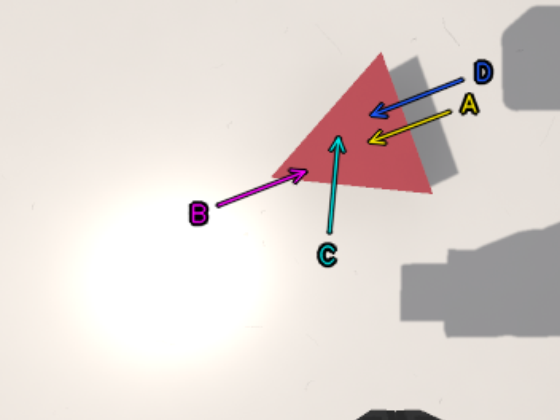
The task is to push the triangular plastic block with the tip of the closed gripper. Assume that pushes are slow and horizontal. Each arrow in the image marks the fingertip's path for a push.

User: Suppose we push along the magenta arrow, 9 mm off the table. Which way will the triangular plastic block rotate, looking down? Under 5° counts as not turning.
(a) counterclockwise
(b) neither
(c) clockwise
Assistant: b
